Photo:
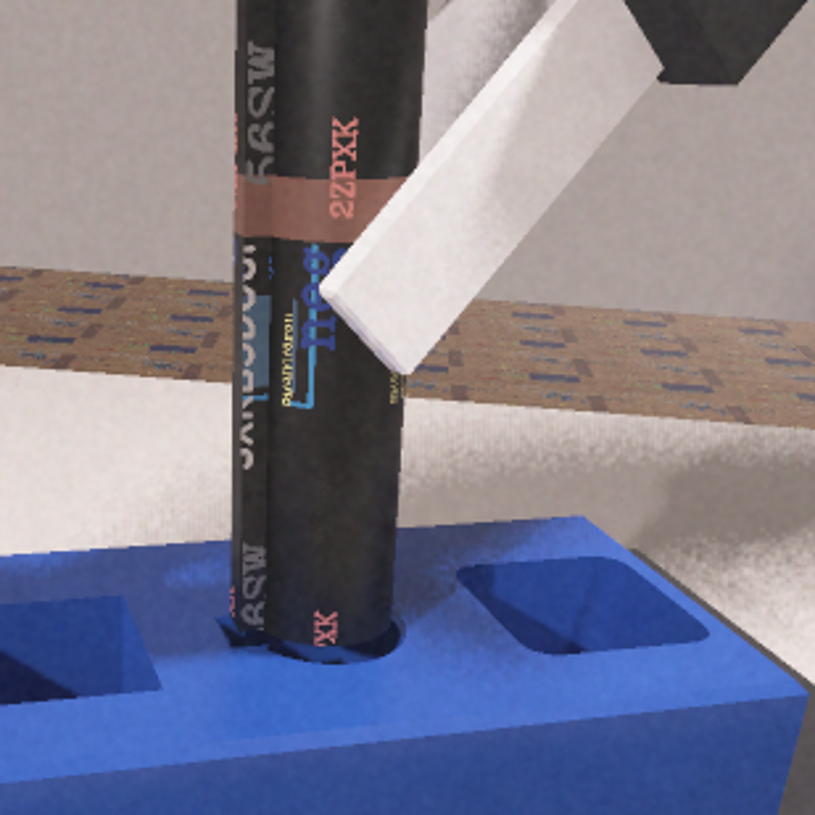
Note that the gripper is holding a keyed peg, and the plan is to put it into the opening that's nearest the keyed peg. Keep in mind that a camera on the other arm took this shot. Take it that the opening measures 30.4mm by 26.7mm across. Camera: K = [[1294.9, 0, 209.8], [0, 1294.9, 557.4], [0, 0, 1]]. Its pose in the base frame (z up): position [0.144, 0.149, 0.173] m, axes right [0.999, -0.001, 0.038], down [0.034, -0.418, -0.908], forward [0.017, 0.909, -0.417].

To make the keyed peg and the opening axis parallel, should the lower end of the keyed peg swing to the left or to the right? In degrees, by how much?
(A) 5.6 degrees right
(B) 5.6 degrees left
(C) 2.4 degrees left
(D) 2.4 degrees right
C
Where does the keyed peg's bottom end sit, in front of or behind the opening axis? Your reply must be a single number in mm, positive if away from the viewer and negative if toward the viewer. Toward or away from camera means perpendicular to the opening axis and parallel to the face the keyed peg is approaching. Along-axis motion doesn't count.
-1
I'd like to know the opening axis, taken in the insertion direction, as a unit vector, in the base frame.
[0.00, 0.00, -1.00]
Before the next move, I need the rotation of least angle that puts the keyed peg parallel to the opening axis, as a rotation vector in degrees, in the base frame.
[3, 2, 0]
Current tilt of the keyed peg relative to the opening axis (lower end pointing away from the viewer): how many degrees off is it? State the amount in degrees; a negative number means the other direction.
-2.4
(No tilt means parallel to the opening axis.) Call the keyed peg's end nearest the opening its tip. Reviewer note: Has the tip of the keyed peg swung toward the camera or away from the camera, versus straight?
The tip has swung 2.4° toward the camera.
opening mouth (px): [323, 623]
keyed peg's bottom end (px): [322, 616]
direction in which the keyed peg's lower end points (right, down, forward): [0.00, 0.93, 0.38]
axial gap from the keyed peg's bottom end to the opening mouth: 2 mm
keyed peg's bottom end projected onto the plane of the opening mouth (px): [321, 627]
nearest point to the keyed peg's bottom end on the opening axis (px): [324, 613]
